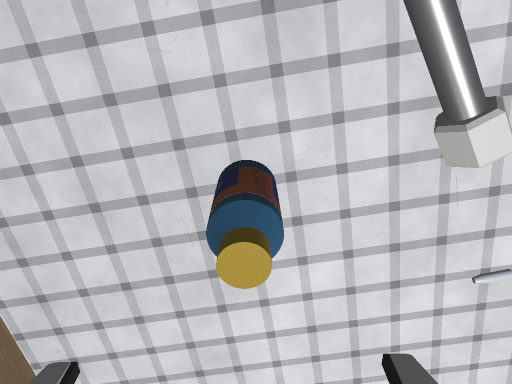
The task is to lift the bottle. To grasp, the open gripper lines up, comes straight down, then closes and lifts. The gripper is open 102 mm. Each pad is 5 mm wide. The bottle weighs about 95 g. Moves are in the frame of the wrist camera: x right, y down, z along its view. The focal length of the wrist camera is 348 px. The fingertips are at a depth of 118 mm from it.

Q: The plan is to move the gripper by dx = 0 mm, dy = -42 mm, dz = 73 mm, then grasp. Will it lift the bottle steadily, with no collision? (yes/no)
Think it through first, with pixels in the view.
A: Open fingertips: (146, 222) and (332, 217)
Their height above the table: 76 mm
Way in: clear.
The fingers overlap it by 24 mm from their tips.
They meet a corner or a slope.
That's too steep for friction to hold.
Answer: no

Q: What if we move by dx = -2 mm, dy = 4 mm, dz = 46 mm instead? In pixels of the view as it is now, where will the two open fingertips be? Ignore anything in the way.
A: (124, 324) and (341, 318)

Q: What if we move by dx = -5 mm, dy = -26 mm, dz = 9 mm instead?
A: (78, 283) and (359, 276)

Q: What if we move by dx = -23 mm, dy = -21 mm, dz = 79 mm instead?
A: (110, 258) and (290, 254)

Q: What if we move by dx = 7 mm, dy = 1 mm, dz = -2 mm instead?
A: (97, 371) and (404, 363)

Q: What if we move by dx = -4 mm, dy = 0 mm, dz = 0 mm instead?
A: (67, 365) and (369, 358)

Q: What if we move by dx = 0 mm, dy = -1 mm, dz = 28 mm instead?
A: (113, 329) and (357, 323)
